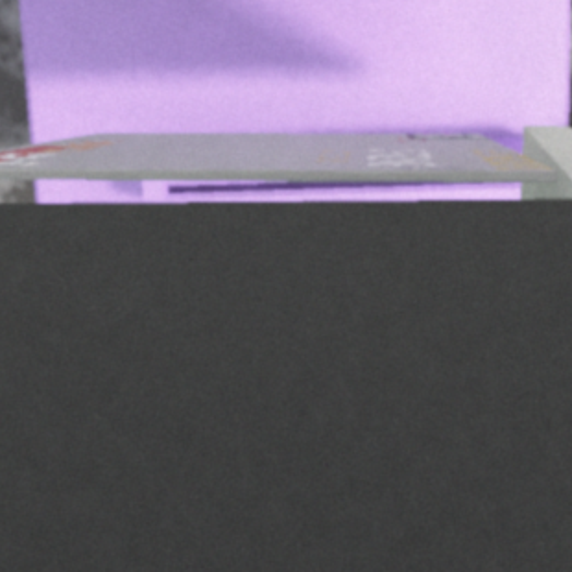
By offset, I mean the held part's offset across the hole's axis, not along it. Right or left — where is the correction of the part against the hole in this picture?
Right
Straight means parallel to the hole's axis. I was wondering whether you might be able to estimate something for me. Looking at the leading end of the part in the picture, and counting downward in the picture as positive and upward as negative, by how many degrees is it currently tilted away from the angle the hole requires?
+11°
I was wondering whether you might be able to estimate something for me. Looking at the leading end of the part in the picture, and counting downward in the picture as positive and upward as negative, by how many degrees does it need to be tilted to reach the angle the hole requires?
-11°
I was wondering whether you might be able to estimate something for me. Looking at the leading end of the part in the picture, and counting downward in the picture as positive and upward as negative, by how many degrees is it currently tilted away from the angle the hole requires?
+11°
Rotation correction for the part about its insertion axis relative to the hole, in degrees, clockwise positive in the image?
-2
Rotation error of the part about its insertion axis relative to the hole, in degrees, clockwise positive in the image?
+2
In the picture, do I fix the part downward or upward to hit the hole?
Fix it downward in the picture.
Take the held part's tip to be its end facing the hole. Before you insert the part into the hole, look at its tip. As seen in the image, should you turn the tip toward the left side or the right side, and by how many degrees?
The left side, 3 degrees
